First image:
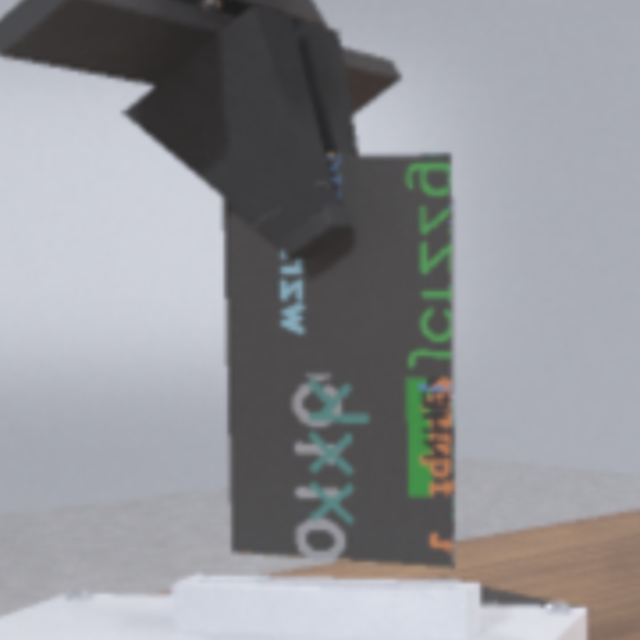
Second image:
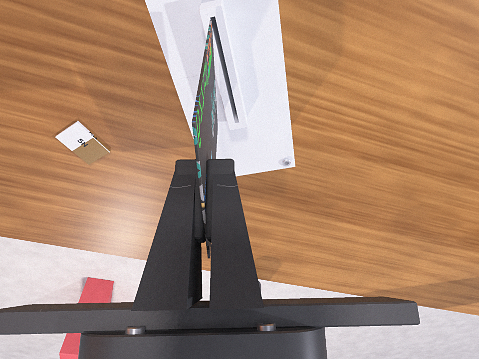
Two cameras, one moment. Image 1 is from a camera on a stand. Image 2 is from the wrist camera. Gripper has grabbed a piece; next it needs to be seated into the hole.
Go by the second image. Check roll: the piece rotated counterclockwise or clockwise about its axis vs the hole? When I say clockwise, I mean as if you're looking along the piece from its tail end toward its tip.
clockwise
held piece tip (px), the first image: (341, 560)
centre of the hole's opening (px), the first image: (327, 583)
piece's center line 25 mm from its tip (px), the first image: (339, 445)
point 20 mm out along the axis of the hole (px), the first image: (325, 489)
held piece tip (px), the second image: (214, 79)
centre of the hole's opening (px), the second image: (226, 75)
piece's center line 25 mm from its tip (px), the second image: (212, 103)
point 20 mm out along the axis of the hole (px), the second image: (225, 94)
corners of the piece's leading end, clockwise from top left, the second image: (210, 23), (212, 23), (217, 124), (216, 124)
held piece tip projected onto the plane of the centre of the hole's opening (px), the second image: (214, 76)
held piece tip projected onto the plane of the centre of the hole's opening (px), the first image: (341, 578)
